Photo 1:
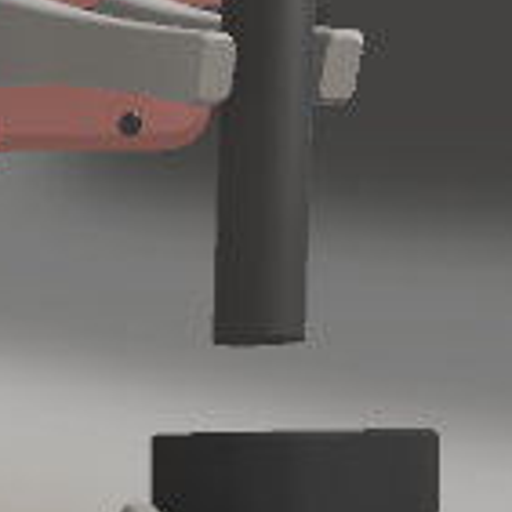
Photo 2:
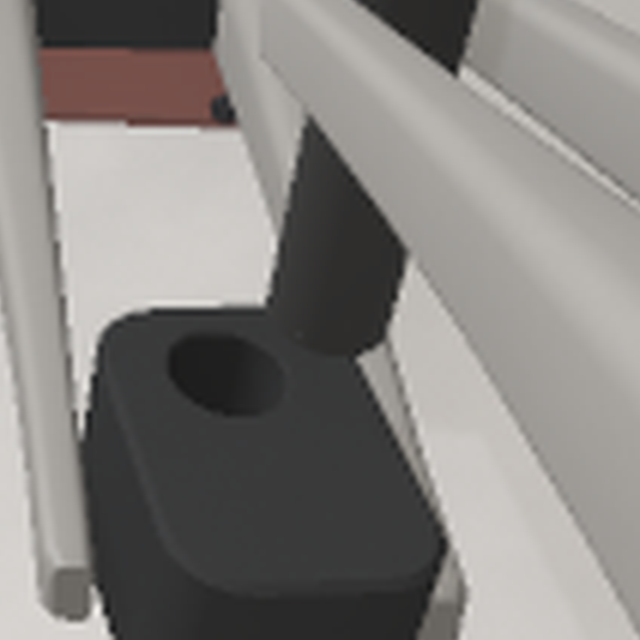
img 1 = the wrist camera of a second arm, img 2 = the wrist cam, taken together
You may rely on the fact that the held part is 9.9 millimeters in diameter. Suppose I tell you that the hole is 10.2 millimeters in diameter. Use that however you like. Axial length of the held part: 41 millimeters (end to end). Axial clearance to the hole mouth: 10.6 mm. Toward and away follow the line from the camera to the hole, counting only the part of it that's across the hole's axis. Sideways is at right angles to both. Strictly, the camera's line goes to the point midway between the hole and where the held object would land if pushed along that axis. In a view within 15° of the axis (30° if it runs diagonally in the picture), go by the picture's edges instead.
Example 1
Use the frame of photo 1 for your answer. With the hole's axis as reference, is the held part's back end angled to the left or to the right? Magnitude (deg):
0.8° right

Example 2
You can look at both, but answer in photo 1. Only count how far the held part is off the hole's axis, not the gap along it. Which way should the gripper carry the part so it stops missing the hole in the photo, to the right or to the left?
It should carry it to the right.

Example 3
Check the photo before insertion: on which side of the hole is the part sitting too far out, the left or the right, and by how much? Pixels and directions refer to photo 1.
The left, 6.7 mm
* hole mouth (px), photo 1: [320, 430]
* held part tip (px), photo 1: [258, 341]
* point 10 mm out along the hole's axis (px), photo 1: [322, 342]
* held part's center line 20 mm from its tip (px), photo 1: [262, 168]
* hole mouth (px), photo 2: [228, 372]
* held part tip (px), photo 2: [327, 313]
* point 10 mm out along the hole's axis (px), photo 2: [246, 292]
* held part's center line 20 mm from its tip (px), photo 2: [369, 138]
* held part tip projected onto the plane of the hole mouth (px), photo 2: [304, 398]
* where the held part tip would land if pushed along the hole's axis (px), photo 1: [257, 431]
